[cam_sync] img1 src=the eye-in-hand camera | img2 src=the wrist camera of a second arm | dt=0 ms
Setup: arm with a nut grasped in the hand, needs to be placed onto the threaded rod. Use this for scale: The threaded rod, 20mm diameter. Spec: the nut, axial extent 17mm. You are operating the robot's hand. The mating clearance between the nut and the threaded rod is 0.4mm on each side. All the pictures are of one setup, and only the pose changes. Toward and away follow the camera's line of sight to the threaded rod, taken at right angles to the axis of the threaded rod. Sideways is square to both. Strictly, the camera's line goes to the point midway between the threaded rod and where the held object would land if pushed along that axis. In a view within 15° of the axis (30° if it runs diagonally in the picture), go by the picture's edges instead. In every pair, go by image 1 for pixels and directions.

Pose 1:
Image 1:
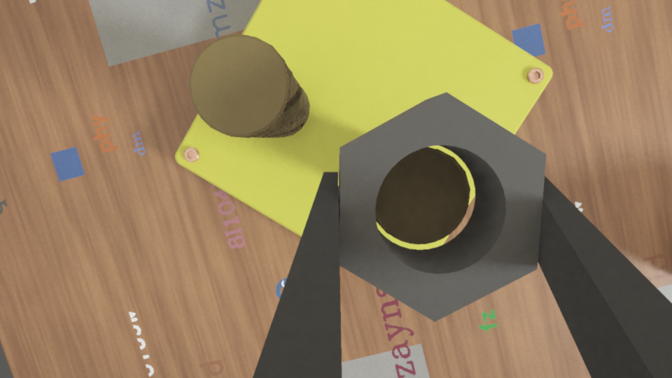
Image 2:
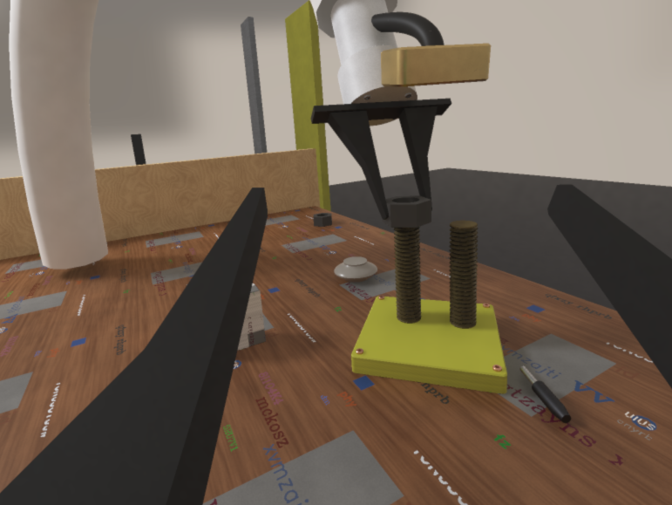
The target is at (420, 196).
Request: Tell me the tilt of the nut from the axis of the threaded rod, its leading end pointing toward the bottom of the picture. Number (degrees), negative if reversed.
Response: -0.3
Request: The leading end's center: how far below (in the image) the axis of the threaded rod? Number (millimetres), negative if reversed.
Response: 0.0
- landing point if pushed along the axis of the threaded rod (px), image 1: (420, 196)
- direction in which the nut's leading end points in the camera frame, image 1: [0.01, -0.14, 0.99]

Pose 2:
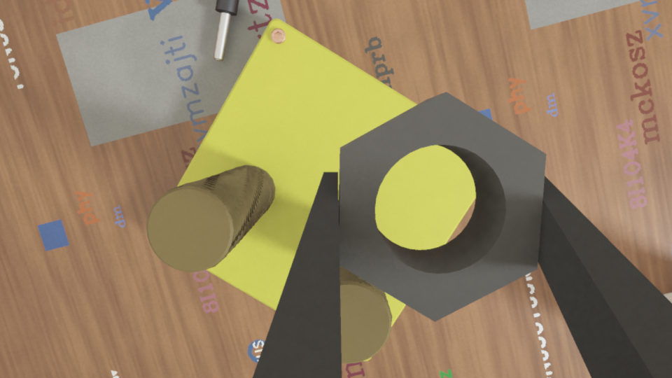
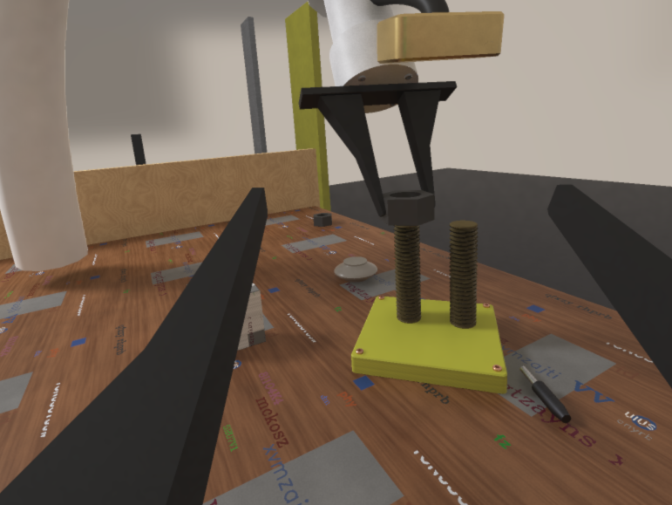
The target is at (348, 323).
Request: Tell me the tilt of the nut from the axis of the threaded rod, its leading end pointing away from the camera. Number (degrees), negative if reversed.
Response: 0.0
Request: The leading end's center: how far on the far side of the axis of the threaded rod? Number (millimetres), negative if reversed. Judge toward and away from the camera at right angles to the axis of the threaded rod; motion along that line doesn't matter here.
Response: -23.1
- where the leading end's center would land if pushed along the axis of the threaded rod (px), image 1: (412, 191)
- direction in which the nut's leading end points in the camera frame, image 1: [0.02, -0.13, 0.99]

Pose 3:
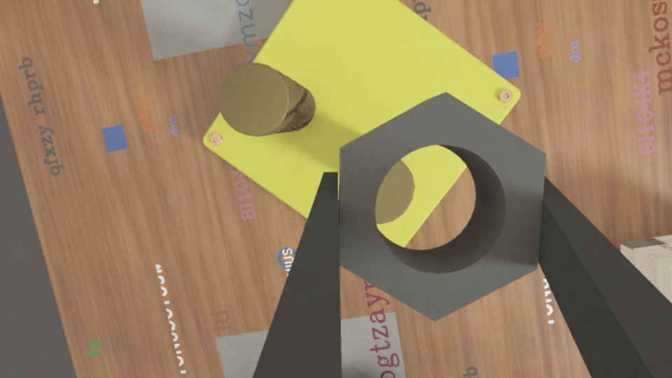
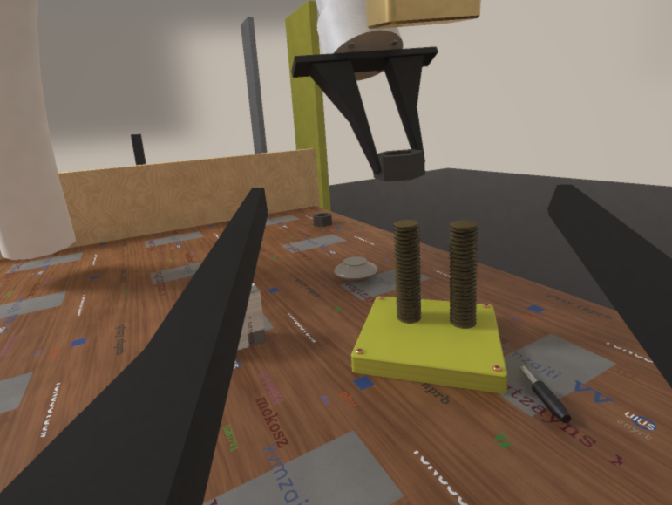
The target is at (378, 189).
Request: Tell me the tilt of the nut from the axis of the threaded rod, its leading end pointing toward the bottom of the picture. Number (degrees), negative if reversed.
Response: +1.7
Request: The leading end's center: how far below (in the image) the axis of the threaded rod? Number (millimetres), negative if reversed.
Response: -3.6
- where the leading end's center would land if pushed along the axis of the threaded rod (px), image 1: (404, 176)
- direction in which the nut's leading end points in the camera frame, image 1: [0.02, -0.13, 0.99]
